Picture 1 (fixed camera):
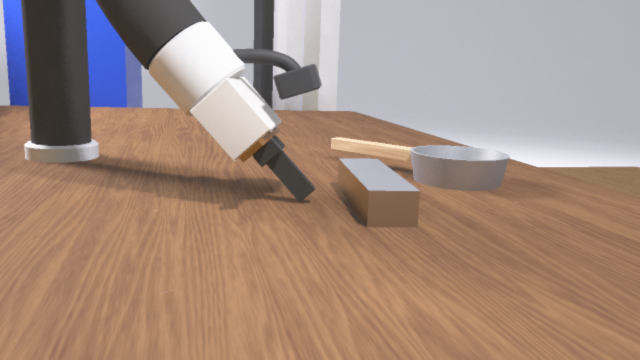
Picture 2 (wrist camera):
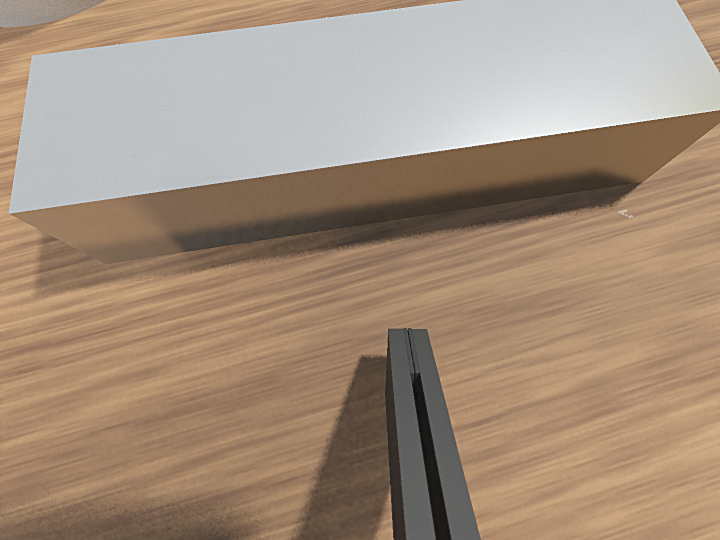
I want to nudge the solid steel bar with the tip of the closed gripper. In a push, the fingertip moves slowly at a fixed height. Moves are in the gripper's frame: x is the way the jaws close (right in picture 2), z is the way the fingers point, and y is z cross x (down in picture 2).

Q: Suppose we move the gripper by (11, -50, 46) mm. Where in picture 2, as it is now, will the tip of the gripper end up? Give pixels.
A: (437, 131)

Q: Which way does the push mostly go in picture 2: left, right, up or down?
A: up

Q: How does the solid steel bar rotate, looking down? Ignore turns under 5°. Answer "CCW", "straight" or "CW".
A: CCW
